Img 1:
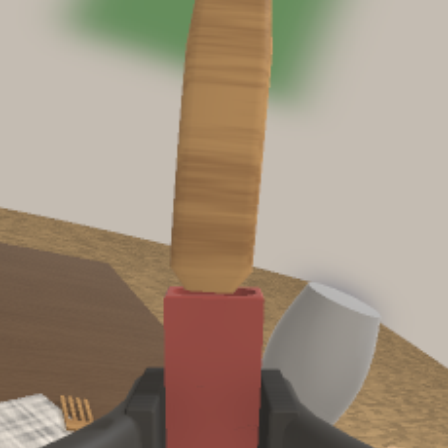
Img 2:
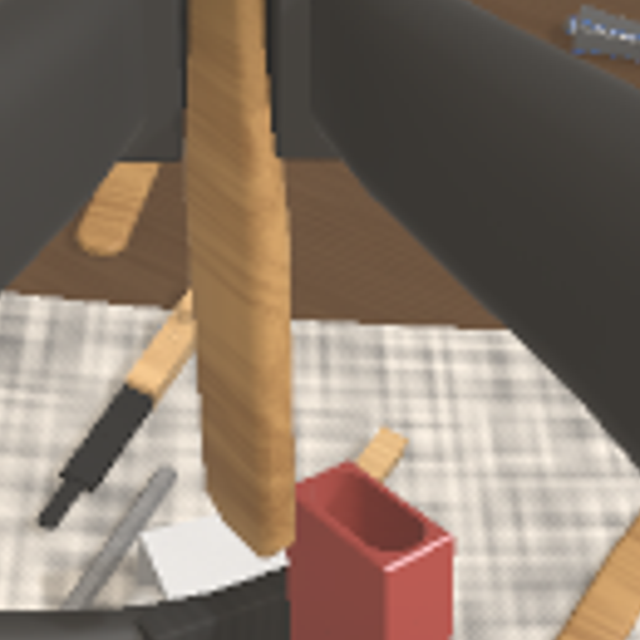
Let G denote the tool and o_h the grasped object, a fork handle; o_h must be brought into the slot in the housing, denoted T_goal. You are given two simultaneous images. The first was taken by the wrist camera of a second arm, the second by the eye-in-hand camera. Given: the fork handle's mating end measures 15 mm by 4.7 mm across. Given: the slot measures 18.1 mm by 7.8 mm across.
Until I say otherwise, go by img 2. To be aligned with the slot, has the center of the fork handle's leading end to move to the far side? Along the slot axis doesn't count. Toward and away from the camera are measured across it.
Yes
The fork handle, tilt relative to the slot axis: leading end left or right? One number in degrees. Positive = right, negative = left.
-1
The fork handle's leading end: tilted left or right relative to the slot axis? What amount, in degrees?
Left, 1°
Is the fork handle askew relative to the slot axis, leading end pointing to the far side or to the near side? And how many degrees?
Far side, 4°
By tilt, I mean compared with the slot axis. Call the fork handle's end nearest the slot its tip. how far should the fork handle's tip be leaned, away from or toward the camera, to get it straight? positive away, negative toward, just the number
-4°
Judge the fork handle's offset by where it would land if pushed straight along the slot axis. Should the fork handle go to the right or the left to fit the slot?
It should go to the right.
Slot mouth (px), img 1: [214, 291]
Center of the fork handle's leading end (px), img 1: [209, 290]
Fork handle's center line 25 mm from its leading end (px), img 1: [220, 153]
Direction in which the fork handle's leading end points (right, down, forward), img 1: [-0.08, 0.93, 0.35]
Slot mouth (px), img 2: [366, 510]
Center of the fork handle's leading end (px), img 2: [250, 535]
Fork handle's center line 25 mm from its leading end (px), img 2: [242, 366]
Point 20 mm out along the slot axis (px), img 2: [364, 377]
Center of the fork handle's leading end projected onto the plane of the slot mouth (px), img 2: [252, 558]
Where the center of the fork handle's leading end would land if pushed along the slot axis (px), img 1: [208, 309]
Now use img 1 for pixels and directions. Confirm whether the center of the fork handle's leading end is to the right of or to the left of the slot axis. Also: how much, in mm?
Left, 1 mm
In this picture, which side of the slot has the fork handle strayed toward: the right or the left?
It has strayed toward the left.
